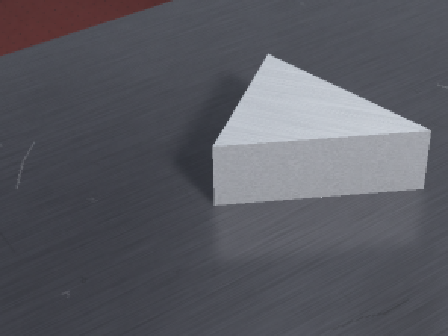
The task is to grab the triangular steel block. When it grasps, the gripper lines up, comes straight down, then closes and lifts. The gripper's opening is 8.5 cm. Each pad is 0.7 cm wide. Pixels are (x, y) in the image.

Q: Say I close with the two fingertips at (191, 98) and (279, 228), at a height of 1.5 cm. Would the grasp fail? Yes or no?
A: Yes
